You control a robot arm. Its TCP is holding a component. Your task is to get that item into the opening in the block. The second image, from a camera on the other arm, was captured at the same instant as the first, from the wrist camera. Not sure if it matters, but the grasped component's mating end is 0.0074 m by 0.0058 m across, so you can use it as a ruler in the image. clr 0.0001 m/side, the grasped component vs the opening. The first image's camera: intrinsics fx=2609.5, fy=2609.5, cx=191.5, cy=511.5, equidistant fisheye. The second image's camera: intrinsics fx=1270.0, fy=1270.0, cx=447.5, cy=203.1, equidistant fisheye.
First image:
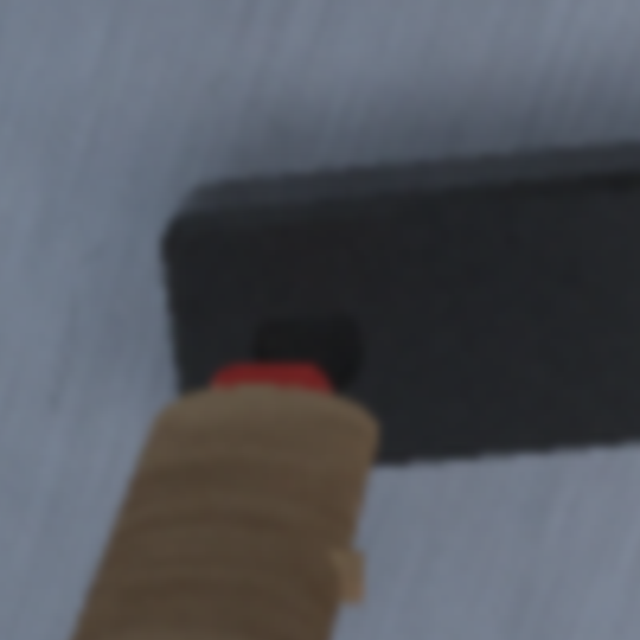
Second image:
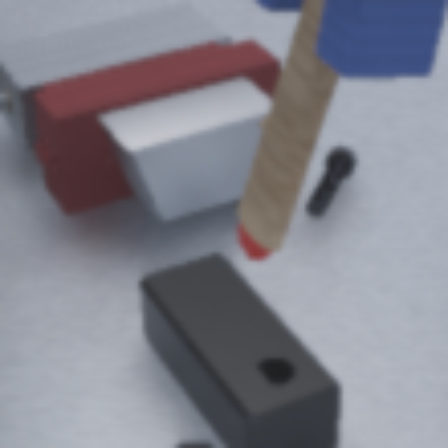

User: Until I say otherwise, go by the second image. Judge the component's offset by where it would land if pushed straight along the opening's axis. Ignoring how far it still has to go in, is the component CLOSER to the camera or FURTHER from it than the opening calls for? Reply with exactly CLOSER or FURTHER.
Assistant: CLOSER
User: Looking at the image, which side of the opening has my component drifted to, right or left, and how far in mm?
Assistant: Left, 3 mm
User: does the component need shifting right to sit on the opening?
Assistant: yes
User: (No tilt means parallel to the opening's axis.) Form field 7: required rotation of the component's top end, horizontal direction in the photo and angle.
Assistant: Left, 16°
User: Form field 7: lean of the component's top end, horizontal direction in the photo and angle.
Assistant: Right, 16°
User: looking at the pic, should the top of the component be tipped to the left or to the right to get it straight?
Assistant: left
